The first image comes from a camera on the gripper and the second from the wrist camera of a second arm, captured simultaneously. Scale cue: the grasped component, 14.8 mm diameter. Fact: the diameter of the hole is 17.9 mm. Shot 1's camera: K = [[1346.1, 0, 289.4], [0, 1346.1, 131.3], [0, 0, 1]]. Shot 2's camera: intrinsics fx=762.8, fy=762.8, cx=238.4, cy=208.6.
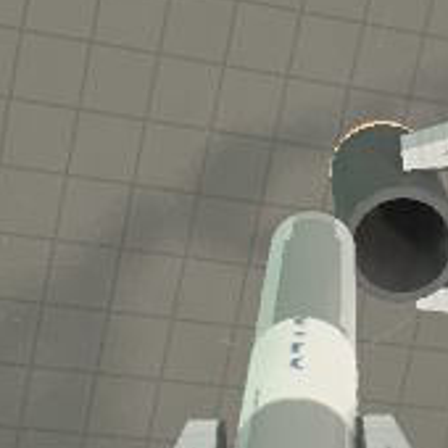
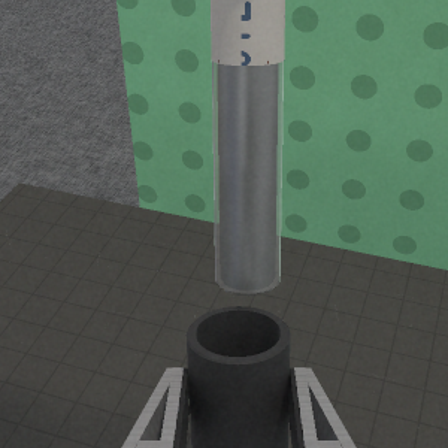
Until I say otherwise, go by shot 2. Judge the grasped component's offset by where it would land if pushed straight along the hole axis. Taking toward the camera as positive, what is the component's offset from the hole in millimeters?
-15.9 mm

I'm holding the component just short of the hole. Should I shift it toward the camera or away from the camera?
I should shift it toward the camera.

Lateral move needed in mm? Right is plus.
-2.2 mm

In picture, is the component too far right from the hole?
Yes

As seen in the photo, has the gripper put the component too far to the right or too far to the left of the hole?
It has put it too far to the right.

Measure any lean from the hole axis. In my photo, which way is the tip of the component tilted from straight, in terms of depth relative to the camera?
Toward the camera
